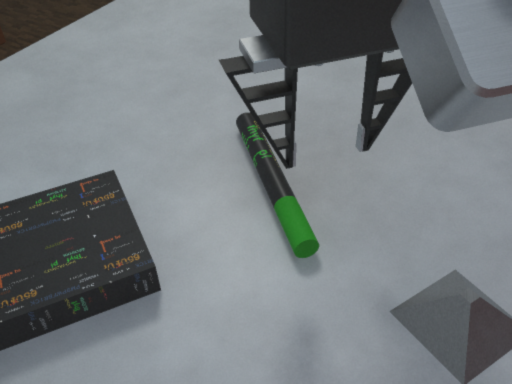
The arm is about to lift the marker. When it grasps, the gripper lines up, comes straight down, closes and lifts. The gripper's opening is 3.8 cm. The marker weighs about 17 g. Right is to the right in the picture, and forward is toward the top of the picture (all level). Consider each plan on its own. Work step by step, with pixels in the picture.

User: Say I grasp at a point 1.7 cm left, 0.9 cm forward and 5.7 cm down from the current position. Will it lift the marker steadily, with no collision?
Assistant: Open fingertips: [265, 224] and [320, 211]
Their height above the table: 0.8 cm
Way in: clear.
The fingers overlap it by 0.9 cm from their tips.
Width at the pads: 1.5 cm
Once gripped, the pads press on it head-on.
Weight: about 17 g
Center of mass: [272, 176], 4.2 cm horizontally from the middle of where it's gripped
The pads can hold that.
Answer: Yes

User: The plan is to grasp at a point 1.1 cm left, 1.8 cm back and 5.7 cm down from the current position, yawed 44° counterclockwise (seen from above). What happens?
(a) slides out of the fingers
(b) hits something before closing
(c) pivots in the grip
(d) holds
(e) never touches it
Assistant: Open fingertips: [291, 270] and [317, 228]
Their height above the table: 0.7 cm
Way in: clear.
The fingers overlap it by 0.9 cm from their tips.
They meet a corner or a slope.
That's too steep for friction to hold.
Answer: a

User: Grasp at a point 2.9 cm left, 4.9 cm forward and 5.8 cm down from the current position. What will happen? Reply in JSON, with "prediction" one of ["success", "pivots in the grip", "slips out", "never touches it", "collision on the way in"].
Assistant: Open fingertips: [246, 183] and [298, 171]
Their height above the table: 0.7 cm
Way in: clear.
The fingers overlap it by 0.9 cm from their tips.
Width at the pads: 1.5 cm
Once gripped, the pads press on it head-on.
Weight: about 17 g
Center of mass: [272, 176], 0.1 cm horizontally from the middle of where it's gripped
The pads can hold that.
Answer: {"prediction": "success"}

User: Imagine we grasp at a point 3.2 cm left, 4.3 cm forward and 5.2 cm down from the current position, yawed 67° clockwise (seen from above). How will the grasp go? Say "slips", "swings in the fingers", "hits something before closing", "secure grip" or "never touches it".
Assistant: Open fingertips: [251, 163] and [288, 190]
Their height above the table: 1.3 cm
Way in: a finger hits the marker at [286, 190].
Answer: hits something before closing

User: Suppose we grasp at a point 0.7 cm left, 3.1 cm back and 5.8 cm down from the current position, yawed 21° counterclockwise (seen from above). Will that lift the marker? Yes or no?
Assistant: Open fingertips: [288, 283] and [336, 251]
Their height above the table: 0.7 cm
Way in: clear.
Between the pads: nothing. They close 0.6 cm to the side of it.
Answer: No

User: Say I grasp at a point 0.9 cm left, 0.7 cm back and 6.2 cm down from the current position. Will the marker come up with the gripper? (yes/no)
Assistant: Open fingertips: [278, 248] and [335, 233]
Their height above the table: 0.3 cm
Way in: clear.
The fingers overlap it by 1.3 cm from their tips.
Width at the pads: 1.5 cm
Once gripped, the pads press on it head-on.
Weight: about 17 g
Center of mass: [272, 176], 5.9 cm horizontally from the middle of where it's gripped
The pads can hold that.
Answer: yes
